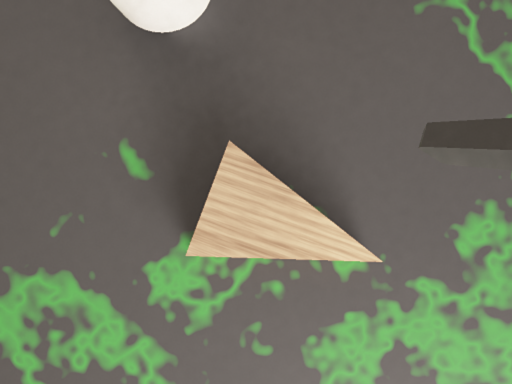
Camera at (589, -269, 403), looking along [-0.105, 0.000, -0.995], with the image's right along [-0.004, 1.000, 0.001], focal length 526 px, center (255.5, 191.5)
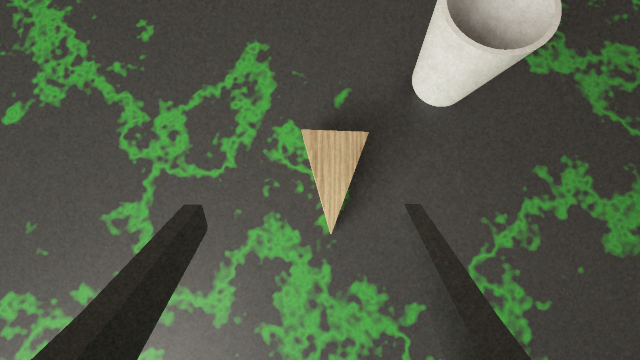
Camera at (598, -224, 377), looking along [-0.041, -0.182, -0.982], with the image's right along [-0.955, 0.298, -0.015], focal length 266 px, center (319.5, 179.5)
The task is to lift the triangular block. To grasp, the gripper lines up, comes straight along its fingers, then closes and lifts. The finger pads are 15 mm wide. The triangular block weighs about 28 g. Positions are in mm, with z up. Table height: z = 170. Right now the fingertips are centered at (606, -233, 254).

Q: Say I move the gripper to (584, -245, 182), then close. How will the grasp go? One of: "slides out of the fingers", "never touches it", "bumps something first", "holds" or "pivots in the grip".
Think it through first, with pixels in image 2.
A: Open fingertips: (273, 196) and (395, 196)
Their height above the table: 12 mm
Way in: clear.
The fingers overlap it by 25 mm from their tips.
Width at the pads: 20 mm
Once gripped, the pads press on it about 20° from head-on.
Weight: about 28 g
Center of mass: (333, 167)
The pads can hold that.
Answer: holds

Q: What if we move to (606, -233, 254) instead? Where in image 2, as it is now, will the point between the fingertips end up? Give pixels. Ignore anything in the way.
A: (302, 215)

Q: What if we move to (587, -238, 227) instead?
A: (335, 199)

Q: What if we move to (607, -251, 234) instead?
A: (294, 186)

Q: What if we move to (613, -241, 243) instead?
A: (285, 204)

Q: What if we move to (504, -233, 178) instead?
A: (439, 180)

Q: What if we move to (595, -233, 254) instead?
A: (324, 208)

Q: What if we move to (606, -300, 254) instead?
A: (264, 87)
